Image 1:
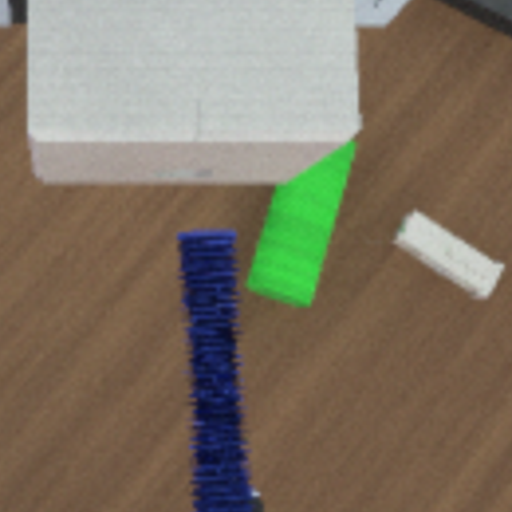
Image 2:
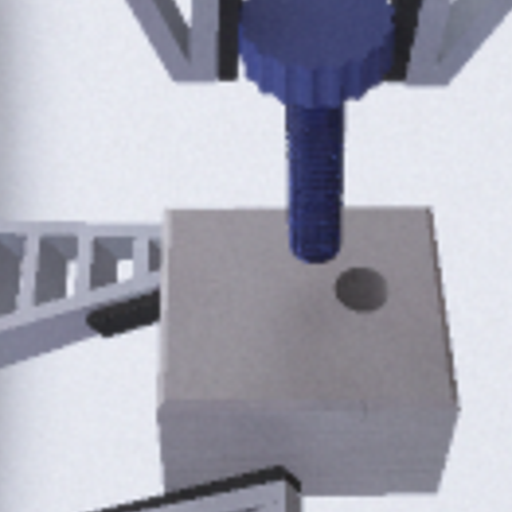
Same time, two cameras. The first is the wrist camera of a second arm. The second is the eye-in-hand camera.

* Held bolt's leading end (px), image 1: [206, 233]
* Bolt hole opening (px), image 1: [181, 173]
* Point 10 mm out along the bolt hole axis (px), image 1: [183, 274]
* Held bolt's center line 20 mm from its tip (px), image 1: [219, 451]
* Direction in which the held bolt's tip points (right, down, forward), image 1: [-0.04, -0.97, 0.24]
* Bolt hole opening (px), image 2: [362, 289]
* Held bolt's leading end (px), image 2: [315, 244]
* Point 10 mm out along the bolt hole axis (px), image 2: [368, 237]
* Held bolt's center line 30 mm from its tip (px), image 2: [315, 48]
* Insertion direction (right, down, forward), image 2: [0.01, 0.65, 0.76]
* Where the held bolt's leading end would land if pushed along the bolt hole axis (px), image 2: [312, 277]
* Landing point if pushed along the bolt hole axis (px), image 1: [204, 167]
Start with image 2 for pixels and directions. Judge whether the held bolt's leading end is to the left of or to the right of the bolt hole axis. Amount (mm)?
Left, 5.7 mm
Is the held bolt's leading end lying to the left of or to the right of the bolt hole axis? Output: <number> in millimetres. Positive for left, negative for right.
+5.7
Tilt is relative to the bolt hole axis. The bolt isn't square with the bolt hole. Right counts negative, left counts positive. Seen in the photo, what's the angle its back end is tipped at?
3°
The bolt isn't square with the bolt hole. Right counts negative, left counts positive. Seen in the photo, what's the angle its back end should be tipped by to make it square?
-3°
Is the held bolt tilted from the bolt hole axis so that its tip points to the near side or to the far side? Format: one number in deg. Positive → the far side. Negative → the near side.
-2
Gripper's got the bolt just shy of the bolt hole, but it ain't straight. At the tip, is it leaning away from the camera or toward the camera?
Toward
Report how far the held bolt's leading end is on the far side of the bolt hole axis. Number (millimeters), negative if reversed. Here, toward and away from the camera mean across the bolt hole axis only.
+0.9
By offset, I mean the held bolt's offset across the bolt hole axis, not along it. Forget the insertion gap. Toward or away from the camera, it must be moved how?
Toward the camera
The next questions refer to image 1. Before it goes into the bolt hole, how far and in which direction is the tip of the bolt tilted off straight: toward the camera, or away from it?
2° away from the camera
